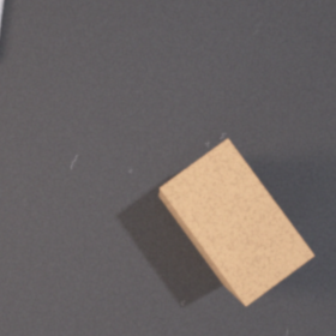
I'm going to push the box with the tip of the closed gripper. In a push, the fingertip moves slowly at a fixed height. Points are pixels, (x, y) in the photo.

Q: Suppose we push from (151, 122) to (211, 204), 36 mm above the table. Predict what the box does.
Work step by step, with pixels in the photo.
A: In the photo, it goes mostly down.
The center of mass is at (225, 221).
The push's line passes through the center of mass.
Pushing down, through the center of mass, slides it with almost no turn.
Answer: It slides along with almost no turn.
